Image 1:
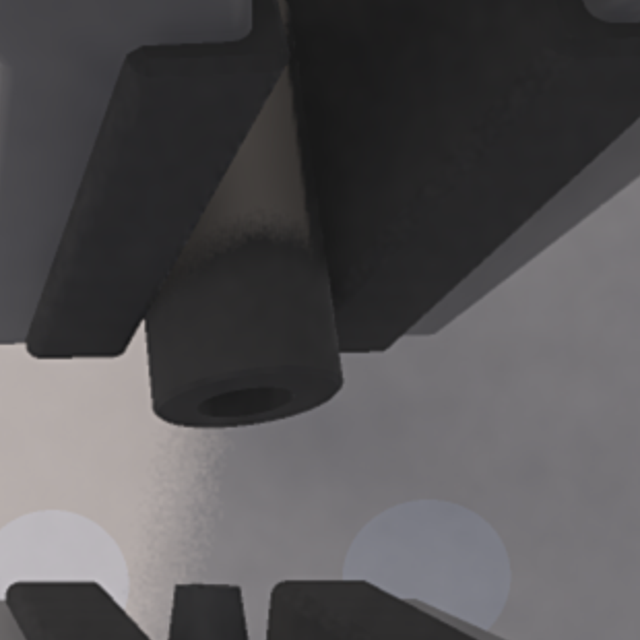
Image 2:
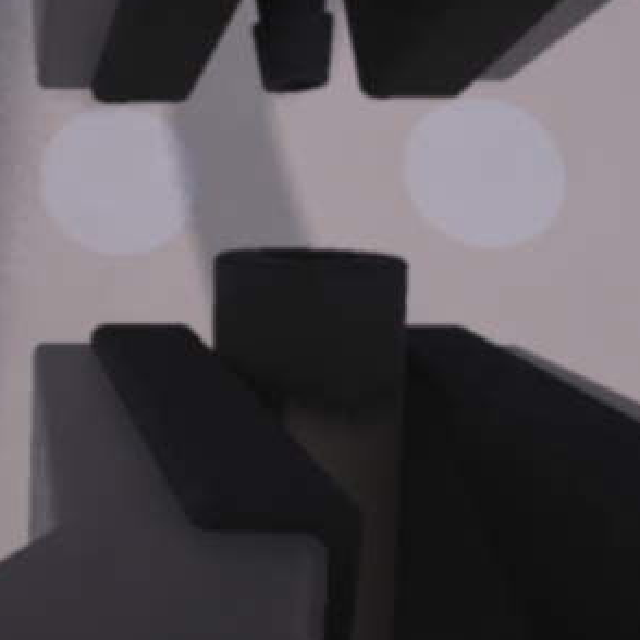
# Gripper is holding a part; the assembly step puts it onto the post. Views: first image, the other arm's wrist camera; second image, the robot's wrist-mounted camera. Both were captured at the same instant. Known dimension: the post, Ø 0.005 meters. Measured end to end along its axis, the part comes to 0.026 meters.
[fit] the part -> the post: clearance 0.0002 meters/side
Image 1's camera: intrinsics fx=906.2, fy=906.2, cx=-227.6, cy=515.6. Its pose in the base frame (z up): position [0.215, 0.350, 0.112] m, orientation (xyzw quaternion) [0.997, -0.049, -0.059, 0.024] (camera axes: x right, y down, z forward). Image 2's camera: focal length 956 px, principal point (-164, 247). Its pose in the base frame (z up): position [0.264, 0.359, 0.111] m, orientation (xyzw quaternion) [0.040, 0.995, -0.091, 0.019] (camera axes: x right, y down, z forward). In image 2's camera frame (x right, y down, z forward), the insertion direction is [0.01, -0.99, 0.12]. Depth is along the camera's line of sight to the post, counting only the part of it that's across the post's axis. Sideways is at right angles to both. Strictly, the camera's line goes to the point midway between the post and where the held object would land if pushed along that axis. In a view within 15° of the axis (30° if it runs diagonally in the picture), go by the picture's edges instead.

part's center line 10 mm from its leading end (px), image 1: (227, 256)
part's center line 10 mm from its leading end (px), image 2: (302, 416)
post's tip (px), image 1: (207, 585)
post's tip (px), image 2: (295, 85)
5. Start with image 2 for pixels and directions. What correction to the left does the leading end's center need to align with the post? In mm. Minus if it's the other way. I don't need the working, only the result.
0
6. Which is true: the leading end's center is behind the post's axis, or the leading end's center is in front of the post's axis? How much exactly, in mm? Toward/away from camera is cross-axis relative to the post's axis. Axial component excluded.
in front, 3 mm
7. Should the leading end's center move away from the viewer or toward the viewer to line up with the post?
away
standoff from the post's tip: 12 mm
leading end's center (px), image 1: (244, 403)
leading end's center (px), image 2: (307, 255)
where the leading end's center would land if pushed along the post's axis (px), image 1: (246, 589)
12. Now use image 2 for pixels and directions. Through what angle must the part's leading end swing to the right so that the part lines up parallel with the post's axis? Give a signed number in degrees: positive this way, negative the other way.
-4
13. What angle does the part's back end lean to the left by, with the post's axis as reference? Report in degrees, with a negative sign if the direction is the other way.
4
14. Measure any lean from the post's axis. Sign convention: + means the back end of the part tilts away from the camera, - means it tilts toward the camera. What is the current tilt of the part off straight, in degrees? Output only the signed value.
+12
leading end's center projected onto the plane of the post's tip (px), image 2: (297, 70)
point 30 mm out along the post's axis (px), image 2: (321, 557)
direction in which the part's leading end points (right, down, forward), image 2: [-0.02, -1.00, -0.10]
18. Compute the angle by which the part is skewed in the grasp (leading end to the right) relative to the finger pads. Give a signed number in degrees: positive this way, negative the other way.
0
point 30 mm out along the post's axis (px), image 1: (202, 130)
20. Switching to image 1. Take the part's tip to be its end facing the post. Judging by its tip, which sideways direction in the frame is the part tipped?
Right
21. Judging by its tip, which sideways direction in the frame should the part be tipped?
Left
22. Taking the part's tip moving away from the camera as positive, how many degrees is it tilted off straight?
-12°
